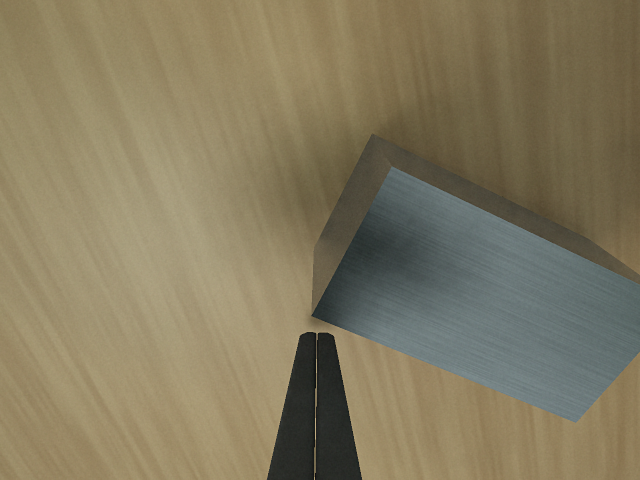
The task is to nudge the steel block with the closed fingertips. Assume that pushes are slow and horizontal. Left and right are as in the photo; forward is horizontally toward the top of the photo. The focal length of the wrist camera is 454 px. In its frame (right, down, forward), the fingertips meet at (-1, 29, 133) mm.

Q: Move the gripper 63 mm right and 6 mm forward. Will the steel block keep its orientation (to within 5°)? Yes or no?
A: No
